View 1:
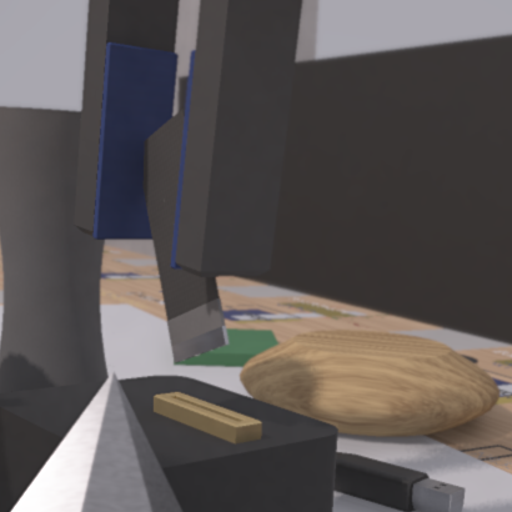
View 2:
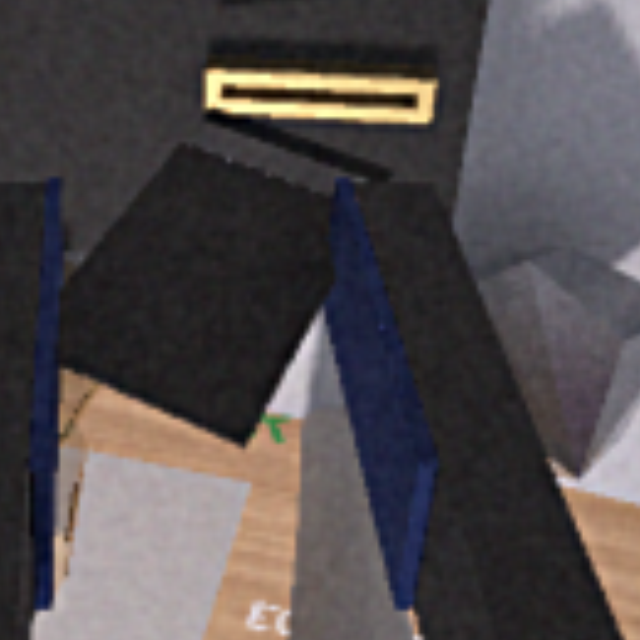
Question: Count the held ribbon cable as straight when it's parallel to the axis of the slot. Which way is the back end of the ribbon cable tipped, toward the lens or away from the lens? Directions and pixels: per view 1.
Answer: Away from the lens
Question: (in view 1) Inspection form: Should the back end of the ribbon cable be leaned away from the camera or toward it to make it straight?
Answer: The back end should be leaned 16° toward the camera.
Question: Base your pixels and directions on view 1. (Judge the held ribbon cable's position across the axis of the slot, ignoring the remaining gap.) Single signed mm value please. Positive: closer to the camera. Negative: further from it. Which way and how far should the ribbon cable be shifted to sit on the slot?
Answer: 2
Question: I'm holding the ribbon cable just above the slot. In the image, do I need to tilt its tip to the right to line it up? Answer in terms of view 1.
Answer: No
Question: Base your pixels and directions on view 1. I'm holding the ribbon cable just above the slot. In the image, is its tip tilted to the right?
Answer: Yes
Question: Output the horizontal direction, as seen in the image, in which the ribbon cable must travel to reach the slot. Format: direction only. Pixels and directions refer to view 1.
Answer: right
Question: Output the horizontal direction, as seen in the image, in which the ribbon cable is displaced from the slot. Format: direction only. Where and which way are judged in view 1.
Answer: left
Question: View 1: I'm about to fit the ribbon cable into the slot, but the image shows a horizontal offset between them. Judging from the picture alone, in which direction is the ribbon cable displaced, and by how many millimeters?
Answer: Left, 2 mm.
